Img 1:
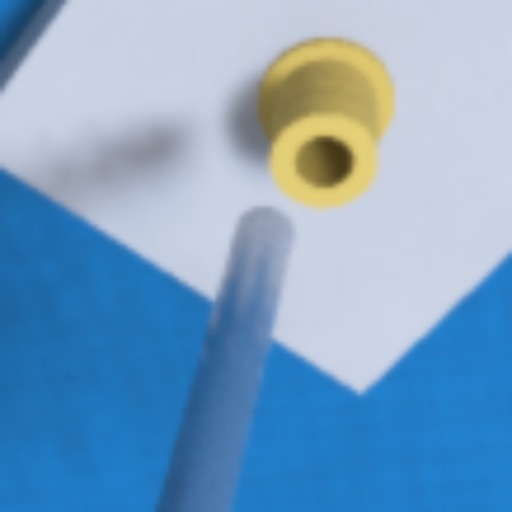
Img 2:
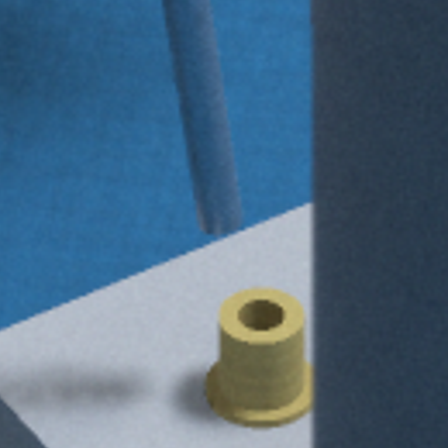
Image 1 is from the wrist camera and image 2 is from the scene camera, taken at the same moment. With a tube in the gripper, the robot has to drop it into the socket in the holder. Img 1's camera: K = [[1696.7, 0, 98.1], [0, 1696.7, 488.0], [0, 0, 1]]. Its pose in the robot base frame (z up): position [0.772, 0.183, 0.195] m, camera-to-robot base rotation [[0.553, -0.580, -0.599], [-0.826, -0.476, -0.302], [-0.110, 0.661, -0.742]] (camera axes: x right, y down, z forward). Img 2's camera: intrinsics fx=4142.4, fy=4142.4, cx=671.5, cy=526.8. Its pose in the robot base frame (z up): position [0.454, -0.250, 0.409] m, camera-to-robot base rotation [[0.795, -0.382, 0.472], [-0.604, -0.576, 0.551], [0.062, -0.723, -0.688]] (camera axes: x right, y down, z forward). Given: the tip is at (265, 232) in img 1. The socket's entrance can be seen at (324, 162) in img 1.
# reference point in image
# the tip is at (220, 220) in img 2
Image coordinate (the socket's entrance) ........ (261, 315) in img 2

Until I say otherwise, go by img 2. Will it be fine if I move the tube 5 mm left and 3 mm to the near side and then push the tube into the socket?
Not yet. That move goes the wrong way. Swing the tube's tail end 6 degrees right, pivoting on its tip. Shift the tube 5 mm right and 3 mm to the near side. Then guide it straight in.
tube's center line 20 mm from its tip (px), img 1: (235, 347)
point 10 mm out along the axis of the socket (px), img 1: (323, 210)
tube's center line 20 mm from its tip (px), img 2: (202, 105)
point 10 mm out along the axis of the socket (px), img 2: (260, 260)
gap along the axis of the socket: 15 mm
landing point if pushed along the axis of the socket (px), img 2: (221, 303)
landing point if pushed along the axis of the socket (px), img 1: (270, 158)
